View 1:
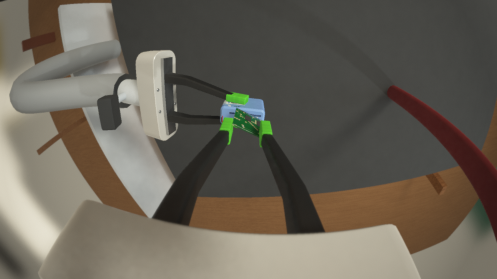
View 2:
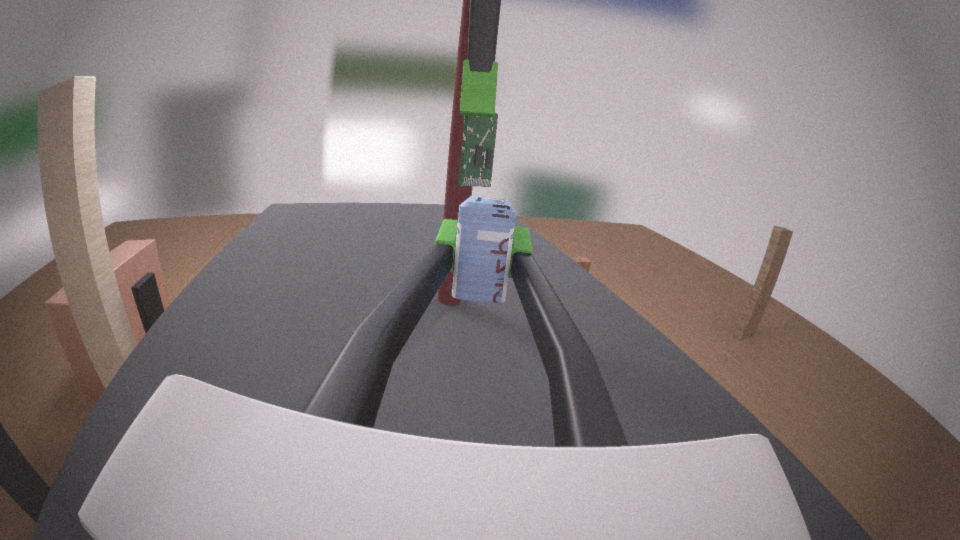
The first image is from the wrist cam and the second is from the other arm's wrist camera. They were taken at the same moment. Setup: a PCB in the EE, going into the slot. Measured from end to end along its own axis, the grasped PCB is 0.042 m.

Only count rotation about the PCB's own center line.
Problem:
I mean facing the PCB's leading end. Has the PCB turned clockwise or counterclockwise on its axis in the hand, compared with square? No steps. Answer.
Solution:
Counterclockwise
